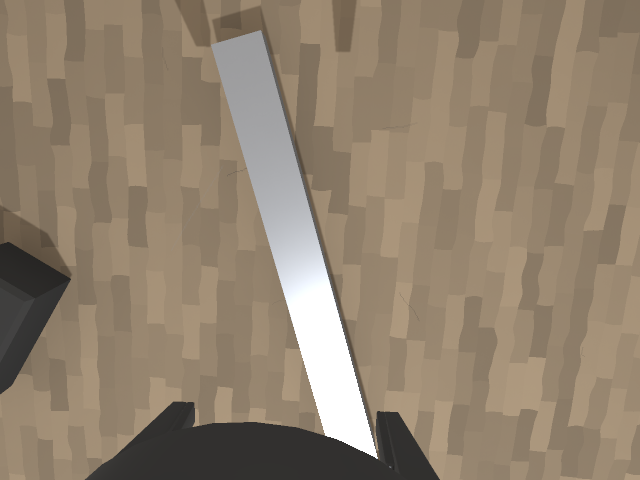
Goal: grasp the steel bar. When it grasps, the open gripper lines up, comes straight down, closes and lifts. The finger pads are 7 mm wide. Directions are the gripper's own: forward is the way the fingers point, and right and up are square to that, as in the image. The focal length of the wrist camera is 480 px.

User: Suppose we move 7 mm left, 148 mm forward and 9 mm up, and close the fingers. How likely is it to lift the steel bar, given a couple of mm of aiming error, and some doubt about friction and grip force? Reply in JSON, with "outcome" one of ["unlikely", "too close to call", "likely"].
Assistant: {"outcome": "too close to call"}
